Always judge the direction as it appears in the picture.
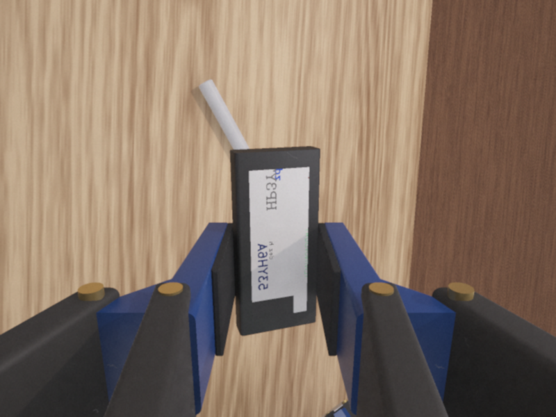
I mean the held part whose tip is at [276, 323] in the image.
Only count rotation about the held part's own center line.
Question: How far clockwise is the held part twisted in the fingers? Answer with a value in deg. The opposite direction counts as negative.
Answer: -18
